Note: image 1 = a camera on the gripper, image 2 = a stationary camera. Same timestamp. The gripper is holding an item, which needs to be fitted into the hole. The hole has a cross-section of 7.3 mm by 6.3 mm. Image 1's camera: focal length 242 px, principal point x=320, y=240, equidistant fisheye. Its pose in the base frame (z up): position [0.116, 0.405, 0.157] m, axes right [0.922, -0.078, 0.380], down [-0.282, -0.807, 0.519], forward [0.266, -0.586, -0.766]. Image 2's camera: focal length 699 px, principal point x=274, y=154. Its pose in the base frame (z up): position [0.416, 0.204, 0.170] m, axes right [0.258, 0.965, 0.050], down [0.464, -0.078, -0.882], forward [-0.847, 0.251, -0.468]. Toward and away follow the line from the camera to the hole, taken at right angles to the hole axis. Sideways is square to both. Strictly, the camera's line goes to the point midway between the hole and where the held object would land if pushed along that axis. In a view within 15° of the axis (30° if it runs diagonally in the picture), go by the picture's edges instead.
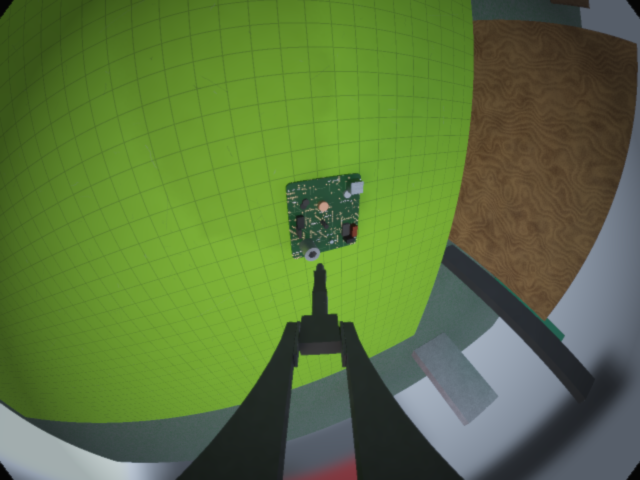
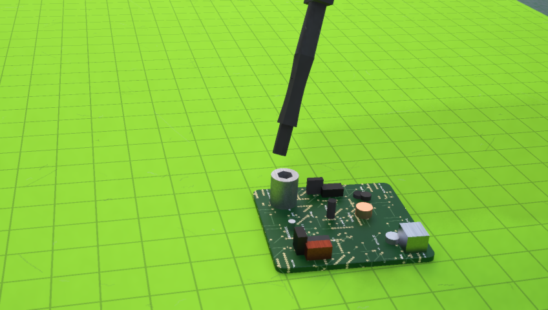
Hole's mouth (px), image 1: x=312, y=254
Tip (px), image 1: x=319, y=266
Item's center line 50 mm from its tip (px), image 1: x=319, y=302
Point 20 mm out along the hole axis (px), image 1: x=322, y=270
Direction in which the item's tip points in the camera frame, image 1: [0.00, -0.31, 0.95]
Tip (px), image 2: x=279, y=154
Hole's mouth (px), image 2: x=285, y=174
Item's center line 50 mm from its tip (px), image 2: x=307, y=42
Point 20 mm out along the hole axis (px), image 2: x=287, y=134
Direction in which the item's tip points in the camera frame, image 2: [-0.25, 0.97, 0.05]
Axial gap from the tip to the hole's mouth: 11.2 mm
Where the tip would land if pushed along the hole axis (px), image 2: x=277, y=177
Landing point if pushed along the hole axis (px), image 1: x=314, y=257
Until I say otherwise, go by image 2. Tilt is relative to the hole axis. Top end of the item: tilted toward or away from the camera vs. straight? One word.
away
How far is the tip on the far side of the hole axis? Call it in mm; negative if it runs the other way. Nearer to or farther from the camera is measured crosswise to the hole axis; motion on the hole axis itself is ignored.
-2.3
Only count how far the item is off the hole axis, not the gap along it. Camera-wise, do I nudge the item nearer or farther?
farther
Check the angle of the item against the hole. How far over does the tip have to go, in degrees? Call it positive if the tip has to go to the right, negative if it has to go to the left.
+11°
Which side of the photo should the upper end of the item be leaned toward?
The left.
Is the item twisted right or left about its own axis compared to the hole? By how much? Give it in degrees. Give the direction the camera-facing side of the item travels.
Hard to tell from this view: somewhere between 11° left and 21° right. A closer look or another angle would help.
